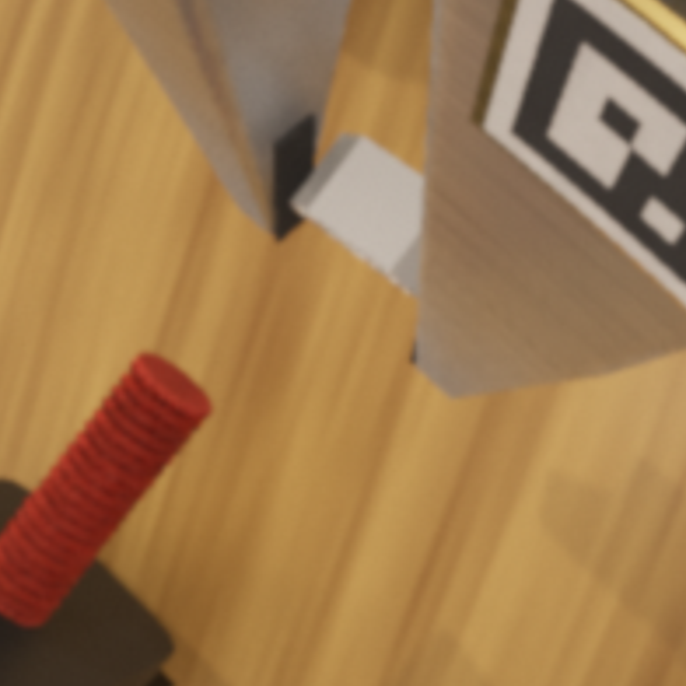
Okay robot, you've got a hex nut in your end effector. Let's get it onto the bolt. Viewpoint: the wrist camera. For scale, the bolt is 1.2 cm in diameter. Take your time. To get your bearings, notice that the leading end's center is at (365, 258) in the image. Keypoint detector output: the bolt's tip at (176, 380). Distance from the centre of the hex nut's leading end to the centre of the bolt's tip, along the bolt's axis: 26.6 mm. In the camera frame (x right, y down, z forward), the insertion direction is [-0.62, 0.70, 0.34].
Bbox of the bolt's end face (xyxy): [138, 350, 214, 412]
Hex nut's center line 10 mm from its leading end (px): (418, 187)
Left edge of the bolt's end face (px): (140, 351)
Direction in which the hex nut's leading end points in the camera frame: [-0.59, 0.78, 0.23]
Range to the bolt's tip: 14.8 cm
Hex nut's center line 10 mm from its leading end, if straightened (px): (423, 190)

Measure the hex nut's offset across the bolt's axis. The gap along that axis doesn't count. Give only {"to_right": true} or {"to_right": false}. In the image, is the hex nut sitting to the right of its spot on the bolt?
{"to_right": true}

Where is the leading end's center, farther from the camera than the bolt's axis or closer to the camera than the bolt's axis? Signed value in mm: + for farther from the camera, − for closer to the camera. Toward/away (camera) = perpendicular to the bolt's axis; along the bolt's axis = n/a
-6

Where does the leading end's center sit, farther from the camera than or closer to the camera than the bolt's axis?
Closer

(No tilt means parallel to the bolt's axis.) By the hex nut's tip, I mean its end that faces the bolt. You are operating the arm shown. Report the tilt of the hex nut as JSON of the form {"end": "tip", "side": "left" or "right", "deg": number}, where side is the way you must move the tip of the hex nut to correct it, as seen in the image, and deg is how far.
{"end": "tip", "side": "left", "deg": 3}

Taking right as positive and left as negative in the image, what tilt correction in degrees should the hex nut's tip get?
-3°

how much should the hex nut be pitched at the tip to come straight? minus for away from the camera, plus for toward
-8°
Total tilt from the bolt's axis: 8°
